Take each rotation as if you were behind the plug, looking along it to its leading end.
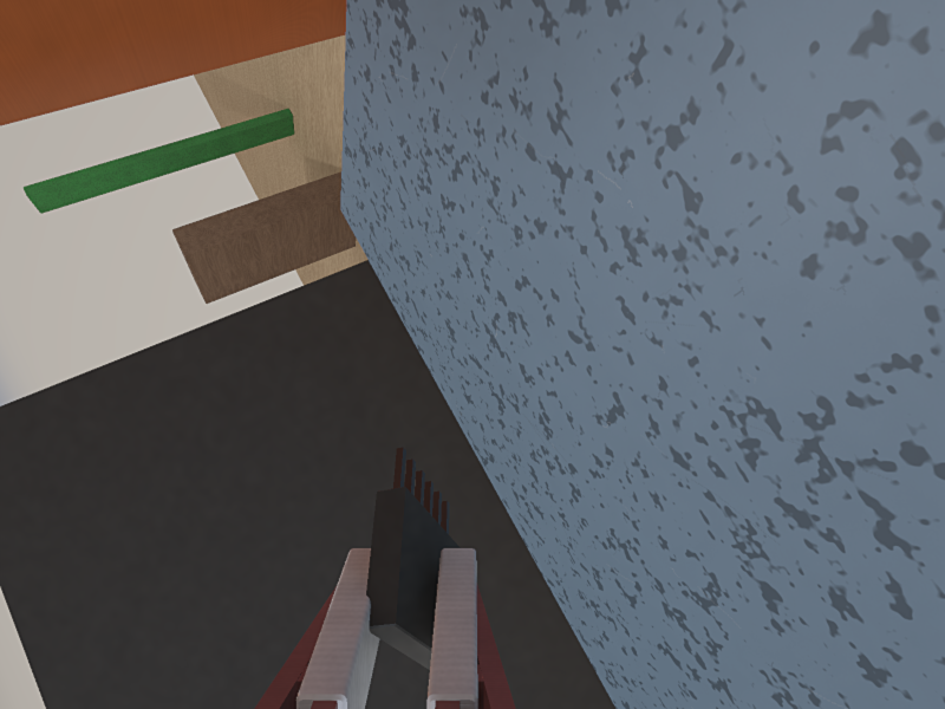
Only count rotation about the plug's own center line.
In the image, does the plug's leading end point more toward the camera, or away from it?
away

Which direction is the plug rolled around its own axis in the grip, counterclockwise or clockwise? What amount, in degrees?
counterclockwise, 19°
